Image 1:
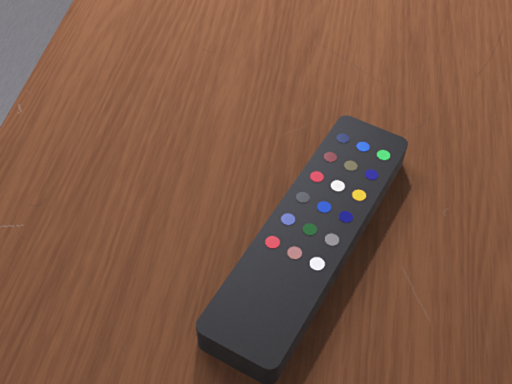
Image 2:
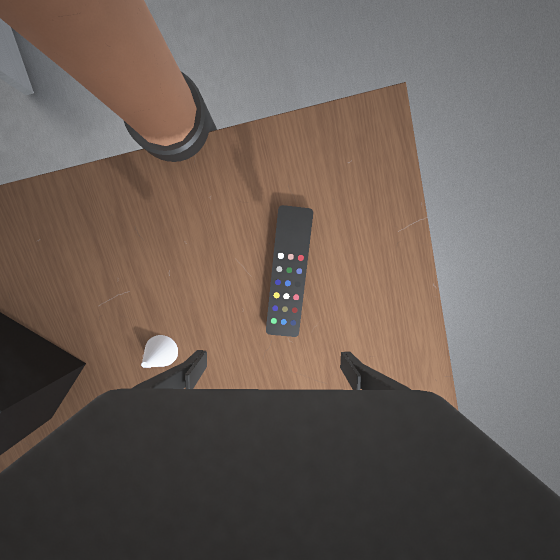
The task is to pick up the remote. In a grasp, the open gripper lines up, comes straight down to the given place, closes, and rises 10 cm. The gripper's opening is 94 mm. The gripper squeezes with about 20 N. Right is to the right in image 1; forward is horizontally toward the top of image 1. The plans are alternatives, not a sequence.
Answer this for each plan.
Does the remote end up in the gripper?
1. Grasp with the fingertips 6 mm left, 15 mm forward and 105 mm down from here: No
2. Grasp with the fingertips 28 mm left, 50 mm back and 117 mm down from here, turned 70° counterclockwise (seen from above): No
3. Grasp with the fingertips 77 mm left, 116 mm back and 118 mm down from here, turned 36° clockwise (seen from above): No
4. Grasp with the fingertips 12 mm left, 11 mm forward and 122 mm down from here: Yes
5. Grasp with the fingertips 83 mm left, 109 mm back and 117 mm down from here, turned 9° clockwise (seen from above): No
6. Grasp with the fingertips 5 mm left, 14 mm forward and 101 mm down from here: No
